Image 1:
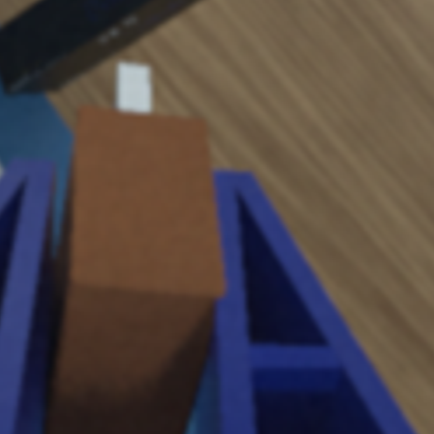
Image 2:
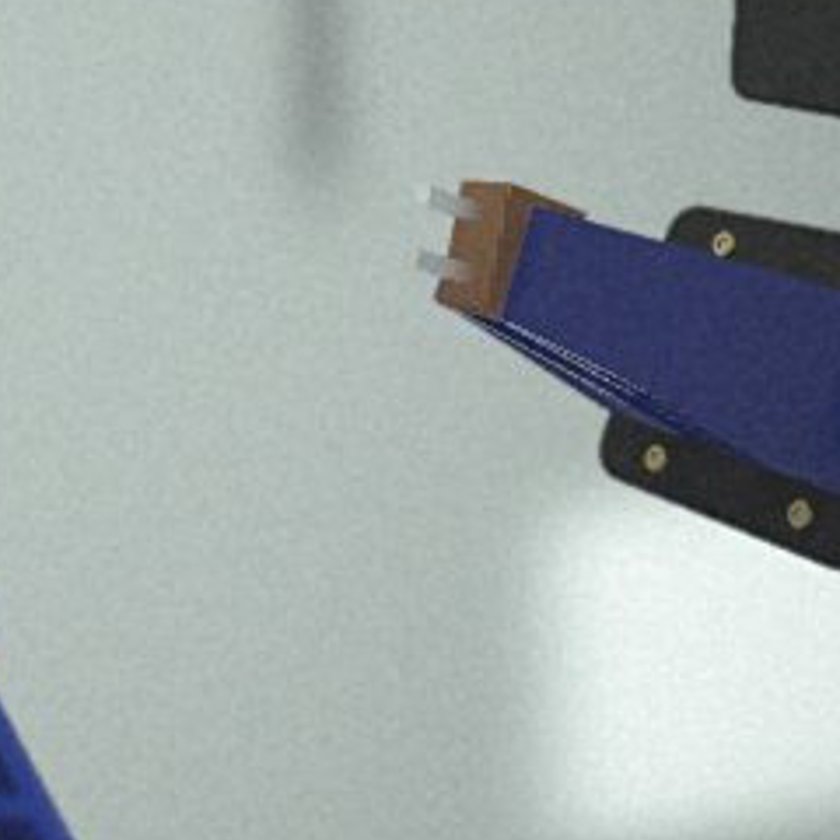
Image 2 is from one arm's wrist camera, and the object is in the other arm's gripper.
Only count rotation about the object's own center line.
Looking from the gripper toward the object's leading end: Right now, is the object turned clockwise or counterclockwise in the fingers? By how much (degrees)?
6 degrees clockwise
